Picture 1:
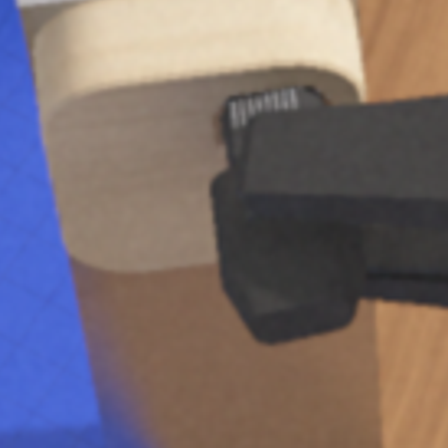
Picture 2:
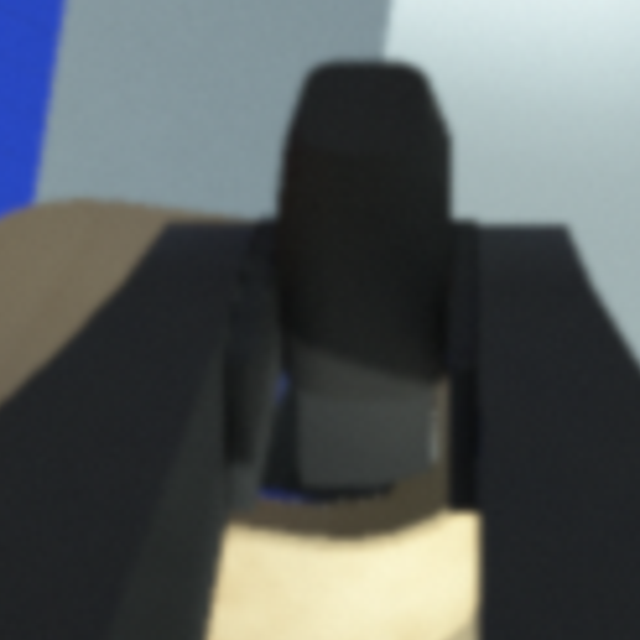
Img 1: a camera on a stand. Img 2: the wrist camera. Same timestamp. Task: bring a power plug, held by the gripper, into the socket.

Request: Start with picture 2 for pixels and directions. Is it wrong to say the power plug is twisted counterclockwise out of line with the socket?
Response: No
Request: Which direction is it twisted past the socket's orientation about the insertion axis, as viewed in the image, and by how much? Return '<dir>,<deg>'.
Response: counterclockwise,12
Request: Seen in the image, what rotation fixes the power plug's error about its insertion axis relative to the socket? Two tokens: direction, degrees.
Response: clockwise 12
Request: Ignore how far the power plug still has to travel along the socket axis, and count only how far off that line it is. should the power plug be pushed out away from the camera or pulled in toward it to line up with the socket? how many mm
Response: pushed out away from the camera, 0.8 mm
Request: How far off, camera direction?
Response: 0.8 mm too close to the camera.
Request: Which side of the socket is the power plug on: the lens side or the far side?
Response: the lens side
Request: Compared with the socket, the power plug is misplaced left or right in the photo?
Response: Right
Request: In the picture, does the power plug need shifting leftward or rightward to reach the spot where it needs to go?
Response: It needs shifting leftward.
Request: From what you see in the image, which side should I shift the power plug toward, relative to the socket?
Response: The left
